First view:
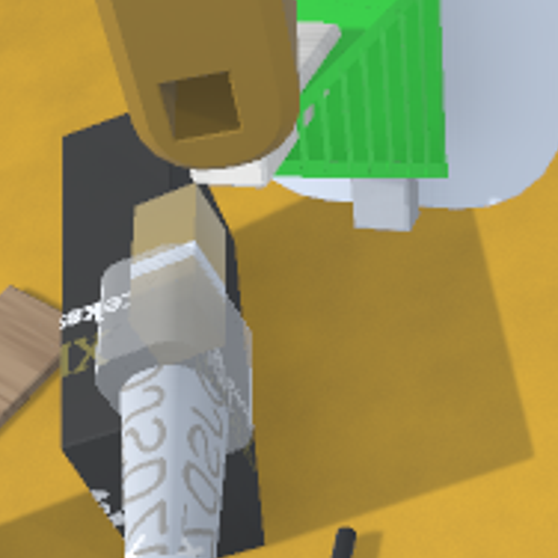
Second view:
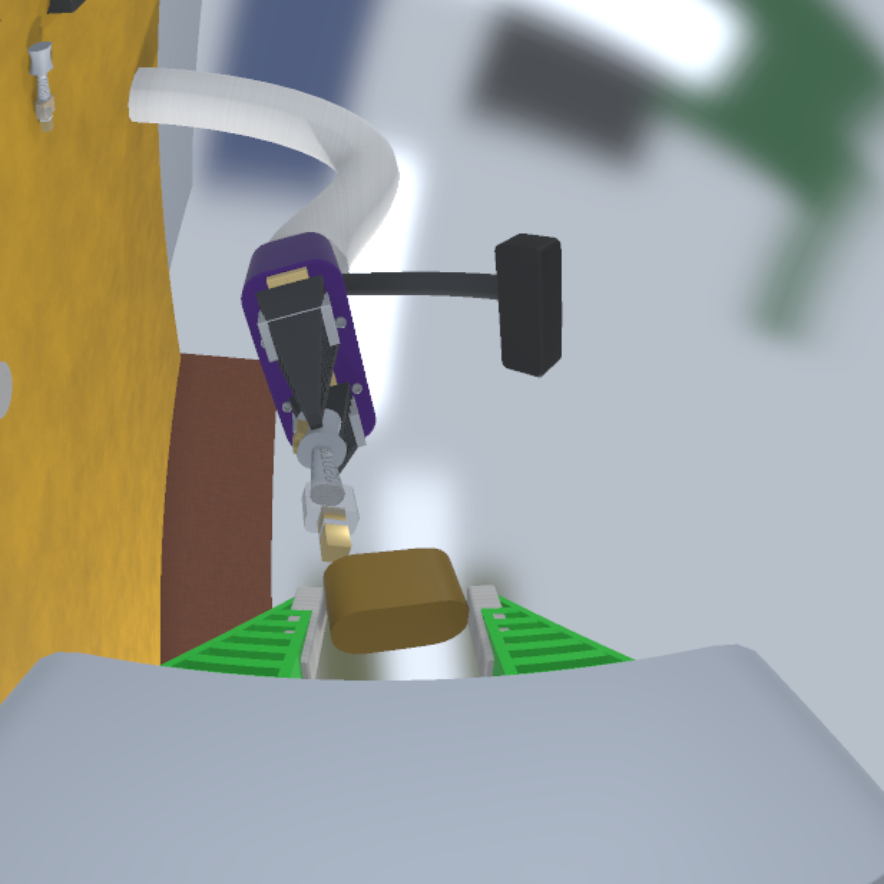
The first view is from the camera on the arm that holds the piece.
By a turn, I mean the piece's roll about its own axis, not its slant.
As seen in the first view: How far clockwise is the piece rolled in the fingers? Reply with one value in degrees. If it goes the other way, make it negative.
-29

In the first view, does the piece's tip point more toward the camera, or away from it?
away
